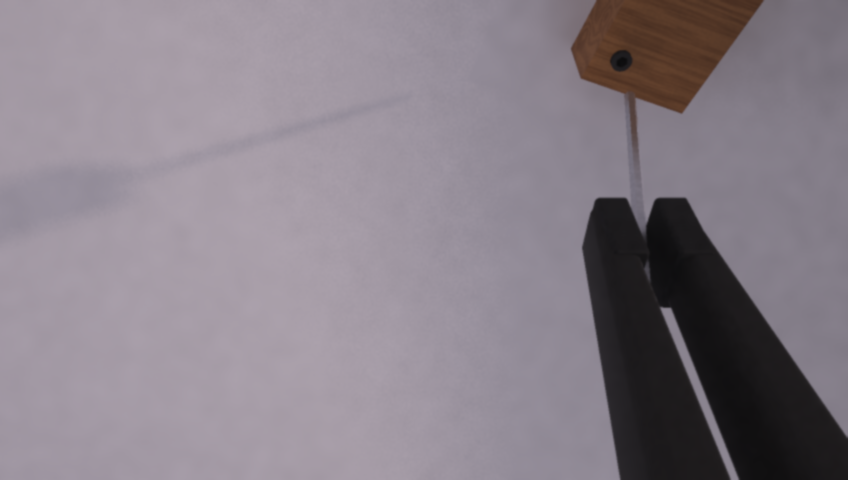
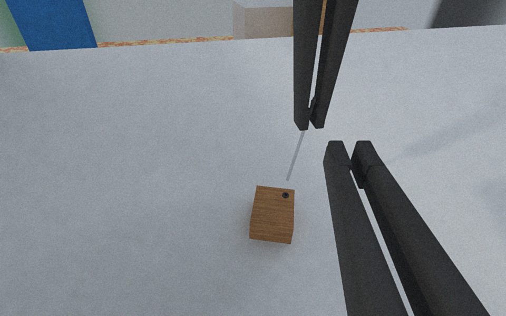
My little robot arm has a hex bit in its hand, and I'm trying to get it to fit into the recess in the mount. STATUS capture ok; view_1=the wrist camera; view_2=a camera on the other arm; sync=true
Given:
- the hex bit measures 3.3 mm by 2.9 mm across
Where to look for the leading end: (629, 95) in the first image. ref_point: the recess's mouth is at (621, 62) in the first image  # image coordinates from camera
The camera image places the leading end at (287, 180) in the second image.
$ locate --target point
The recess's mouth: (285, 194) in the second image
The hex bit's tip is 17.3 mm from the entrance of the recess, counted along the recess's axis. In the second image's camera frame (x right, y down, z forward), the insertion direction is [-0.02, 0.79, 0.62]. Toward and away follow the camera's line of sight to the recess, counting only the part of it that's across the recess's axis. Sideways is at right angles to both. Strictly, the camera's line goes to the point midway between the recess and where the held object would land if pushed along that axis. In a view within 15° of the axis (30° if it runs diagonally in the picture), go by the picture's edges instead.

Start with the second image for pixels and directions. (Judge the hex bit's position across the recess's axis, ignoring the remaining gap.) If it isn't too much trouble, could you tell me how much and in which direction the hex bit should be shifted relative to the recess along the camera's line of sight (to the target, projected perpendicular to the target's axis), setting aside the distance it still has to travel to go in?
3 mm toward the camera
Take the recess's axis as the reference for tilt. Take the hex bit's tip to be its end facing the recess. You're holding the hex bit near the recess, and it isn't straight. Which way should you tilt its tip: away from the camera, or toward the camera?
away
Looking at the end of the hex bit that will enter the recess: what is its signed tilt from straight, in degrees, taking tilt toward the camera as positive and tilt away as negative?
5.2°
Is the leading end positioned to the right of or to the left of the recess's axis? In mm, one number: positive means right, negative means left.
0
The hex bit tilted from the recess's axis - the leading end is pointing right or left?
Left
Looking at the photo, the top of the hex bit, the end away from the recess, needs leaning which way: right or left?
left
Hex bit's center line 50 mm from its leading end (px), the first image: (637, 198)
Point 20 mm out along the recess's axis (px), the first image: (635, 92)
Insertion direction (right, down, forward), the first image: [0.04, -0.67, 0.74]
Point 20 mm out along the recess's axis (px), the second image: (287, 179)
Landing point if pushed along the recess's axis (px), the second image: (285, 192)
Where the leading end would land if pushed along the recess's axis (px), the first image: (618, 69)
